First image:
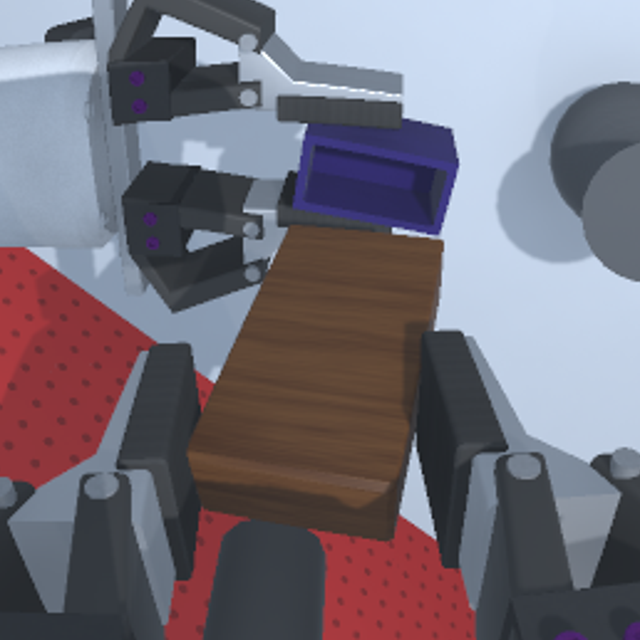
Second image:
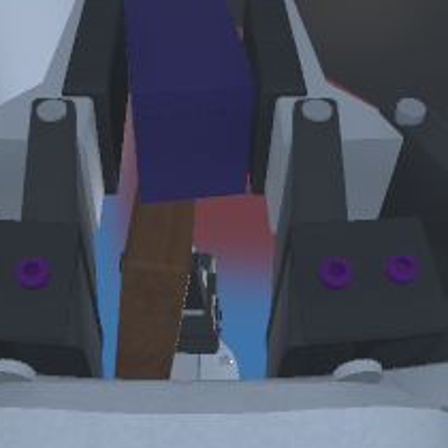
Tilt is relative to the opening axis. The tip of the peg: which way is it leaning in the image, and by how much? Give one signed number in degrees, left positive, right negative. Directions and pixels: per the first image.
-7.7°
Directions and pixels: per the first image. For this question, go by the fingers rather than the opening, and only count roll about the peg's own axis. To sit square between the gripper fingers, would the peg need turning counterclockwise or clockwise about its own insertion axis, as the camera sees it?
Clockwise
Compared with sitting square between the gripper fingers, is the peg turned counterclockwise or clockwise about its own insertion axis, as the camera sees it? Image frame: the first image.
Counterclockwise
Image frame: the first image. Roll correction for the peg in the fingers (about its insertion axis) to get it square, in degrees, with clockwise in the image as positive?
1.7°
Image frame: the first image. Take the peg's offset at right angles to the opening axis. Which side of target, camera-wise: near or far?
Far.
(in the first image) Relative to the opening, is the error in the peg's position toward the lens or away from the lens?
Away from the lens
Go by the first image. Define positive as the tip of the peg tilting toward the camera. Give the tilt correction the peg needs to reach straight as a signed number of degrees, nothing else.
-6.6
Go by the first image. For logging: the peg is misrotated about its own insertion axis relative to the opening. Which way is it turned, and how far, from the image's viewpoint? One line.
counterclockwise 11.0 degrees
